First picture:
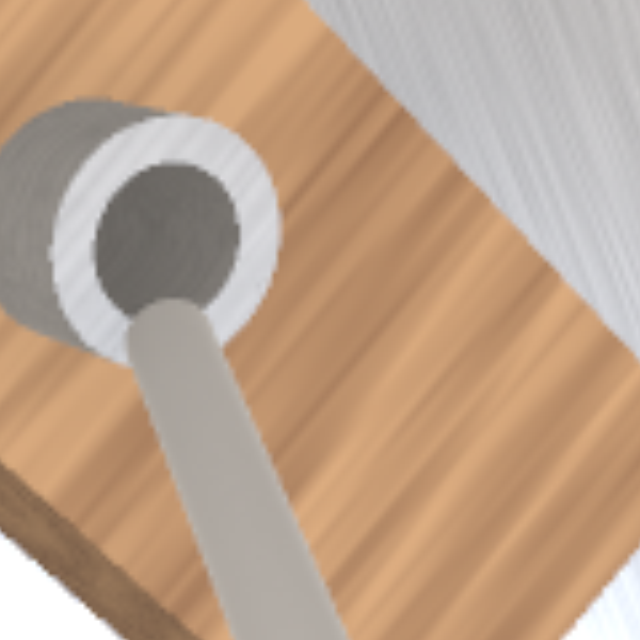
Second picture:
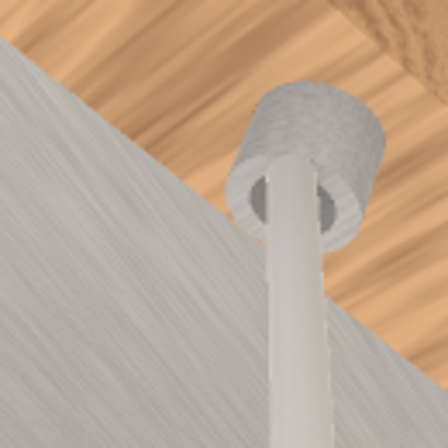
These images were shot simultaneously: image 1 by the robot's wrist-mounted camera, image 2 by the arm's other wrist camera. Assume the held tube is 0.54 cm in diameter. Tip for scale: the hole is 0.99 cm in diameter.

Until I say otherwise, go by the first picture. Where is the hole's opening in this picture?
(167, 244)

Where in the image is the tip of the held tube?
(168, 339)

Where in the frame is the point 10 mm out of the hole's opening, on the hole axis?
(245, 266)

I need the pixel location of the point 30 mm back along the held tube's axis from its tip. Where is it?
(264, 575)

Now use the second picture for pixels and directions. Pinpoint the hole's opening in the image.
(292, 205)

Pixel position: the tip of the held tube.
(291, 176)

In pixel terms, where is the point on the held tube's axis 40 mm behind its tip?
(301, 405)

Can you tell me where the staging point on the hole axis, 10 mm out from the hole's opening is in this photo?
(269, 271)

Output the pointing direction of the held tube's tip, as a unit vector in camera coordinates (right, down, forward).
[-0.05, -0.53, 0.85]

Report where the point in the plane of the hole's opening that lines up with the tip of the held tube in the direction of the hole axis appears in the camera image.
(293, 169)

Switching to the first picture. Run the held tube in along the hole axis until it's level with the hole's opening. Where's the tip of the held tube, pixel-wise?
(160, 336)

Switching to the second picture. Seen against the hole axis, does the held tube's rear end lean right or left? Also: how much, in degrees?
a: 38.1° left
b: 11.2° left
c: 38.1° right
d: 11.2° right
d

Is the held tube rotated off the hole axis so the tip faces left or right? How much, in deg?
left, 11.2°

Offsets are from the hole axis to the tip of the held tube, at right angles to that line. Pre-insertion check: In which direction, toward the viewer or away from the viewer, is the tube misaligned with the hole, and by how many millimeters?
Toward the viewer, 5.5 mm

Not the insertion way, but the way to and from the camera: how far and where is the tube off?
5.5 mm too close to the camera

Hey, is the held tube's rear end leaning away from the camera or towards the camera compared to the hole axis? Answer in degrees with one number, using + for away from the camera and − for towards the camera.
-18.8

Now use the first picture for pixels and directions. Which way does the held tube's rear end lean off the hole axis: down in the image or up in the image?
down

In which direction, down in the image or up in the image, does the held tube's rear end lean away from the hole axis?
down

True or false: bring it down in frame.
False
